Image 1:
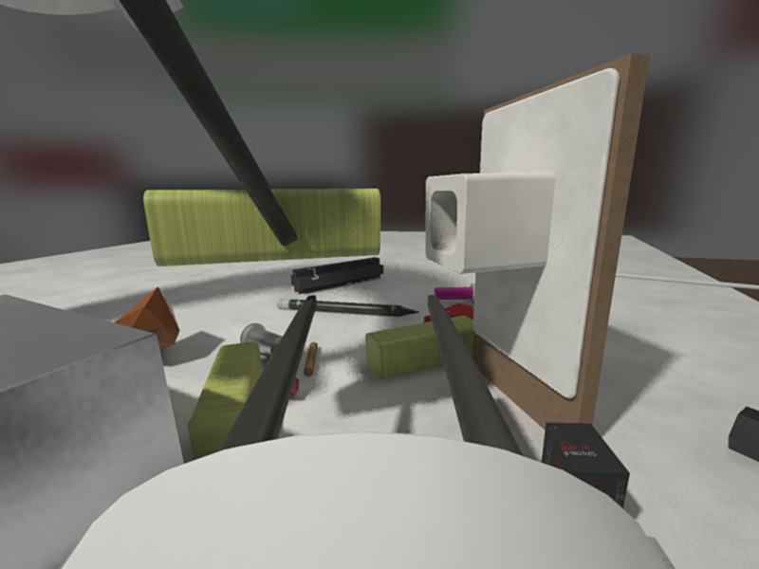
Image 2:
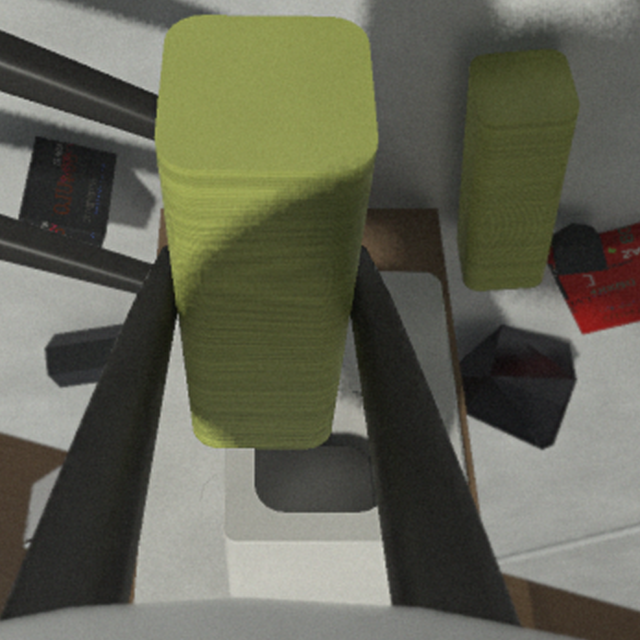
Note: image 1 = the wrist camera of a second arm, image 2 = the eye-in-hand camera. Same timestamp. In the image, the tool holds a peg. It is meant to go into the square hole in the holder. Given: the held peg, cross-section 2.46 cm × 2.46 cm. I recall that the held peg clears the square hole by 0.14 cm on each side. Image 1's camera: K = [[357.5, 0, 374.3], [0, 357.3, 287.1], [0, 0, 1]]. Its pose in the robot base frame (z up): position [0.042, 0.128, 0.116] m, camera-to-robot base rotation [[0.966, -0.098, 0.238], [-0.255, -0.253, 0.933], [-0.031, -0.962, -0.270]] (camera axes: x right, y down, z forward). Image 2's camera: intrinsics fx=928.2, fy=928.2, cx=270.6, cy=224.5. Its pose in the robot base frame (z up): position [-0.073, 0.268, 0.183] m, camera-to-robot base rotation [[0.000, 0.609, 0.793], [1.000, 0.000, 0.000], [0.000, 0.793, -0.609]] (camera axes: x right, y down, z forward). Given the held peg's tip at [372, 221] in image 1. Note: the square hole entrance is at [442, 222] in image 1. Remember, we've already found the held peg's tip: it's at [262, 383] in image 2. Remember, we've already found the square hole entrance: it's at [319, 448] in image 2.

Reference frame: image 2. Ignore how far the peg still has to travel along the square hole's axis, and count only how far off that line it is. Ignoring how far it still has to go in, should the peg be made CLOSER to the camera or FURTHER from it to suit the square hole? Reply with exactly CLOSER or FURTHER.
FURTHER

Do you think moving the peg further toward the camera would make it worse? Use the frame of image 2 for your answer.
Yes

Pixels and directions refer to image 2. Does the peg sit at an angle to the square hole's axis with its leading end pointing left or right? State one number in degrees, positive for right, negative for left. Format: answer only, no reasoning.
-1

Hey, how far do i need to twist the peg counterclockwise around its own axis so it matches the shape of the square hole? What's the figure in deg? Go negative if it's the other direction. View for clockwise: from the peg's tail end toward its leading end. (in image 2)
0

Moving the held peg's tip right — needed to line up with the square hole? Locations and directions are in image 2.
yes

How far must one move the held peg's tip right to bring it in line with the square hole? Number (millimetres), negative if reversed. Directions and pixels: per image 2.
11.6

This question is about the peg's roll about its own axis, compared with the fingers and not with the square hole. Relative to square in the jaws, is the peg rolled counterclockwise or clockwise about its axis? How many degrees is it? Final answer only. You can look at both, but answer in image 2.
0°

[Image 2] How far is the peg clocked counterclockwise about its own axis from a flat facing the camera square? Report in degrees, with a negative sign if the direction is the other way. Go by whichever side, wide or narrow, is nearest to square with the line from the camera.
0

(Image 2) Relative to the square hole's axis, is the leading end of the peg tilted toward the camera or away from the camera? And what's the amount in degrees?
away, 1°

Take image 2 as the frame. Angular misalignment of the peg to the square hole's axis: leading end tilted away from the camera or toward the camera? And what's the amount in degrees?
away, 1°
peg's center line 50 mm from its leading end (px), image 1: [238, 224]
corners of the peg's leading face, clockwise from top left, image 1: [365, 188], [380, 188], [380, 257], [366, 247]
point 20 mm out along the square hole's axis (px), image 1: [400, 224]
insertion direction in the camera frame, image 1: [0.97, -0.10, 0.24]
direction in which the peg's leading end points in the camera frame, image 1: [0.97, -0.07, 0.23]
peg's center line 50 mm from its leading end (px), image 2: [264, 218]
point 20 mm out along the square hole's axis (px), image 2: [323, 406]
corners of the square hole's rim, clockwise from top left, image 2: [255, 390], [379, 390], [389, 512], [254, 512]
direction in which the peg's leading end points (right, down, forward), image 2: [-0.01, 0.59, 0.81]
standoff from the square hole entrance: 35.7 mm
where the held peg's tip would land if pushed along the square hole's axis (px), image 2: [263, 463]
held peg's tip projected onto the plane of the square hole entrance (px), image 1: [455, 216]

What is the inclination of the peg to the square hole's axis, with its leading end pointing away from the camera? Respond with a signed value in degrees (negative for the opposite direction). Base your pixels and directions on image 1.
-1

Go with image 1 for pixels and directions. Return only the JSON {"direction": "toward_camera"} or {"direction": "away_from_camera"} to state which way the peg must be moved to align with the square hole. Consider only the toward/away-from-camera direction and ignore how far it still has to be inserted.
{"direction": "away_from_camera"}
